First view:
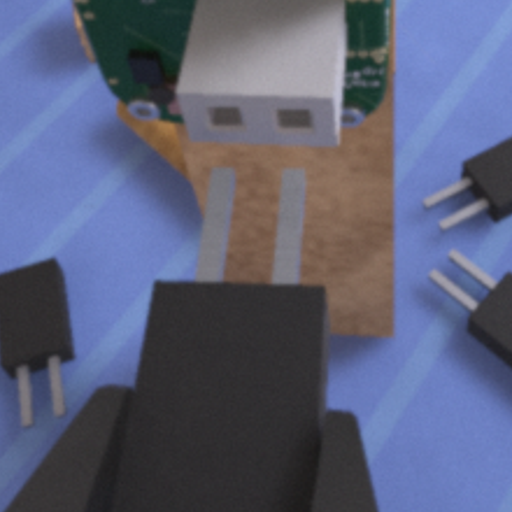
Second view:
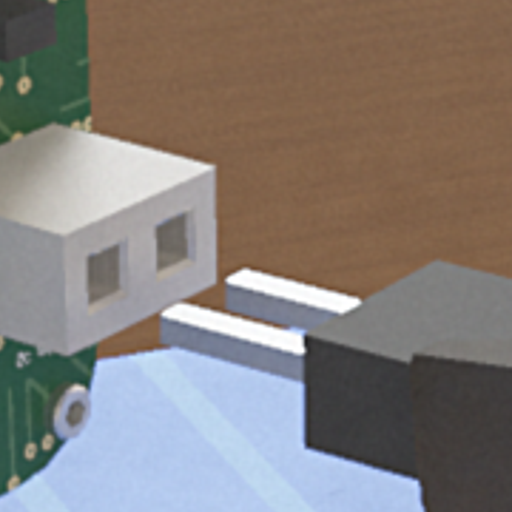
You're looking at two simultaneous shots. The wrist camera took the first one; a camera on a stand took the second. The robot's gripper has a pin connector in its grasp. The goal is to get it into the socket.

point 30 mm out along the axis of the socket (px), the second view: (468, 354)
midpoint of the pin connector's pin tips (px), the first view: (259, 174)
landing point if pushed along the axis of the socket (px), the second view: (146, 290)
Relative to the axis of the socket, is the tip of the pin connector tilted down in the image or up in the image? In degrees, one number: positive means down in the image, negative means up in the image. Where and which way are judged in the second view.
1
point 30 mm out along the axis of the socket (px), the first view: (219, 385)
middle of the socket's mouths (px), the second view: (142, 259)
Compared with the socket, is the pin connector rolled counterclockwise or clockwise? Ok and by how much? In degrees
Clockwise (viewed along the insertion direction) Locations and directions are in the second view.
0°
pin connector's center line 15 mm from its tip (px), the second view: (367, 351)
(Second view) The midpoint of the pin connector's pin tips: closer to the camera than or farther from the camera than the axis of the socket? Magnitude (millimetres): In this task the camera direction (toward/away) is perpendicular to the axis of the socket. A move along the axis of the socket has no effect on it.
farther, 2 mm
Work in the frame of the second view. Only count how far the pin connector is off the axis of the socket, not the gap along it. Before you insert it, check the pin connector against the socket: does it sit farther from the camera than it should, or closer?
Farther
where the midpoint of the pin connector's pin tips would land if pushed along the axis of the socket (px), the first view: (264, 133)
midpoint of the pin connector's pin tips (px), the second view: (203, 306)
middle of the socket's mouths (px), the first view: (258, 120)
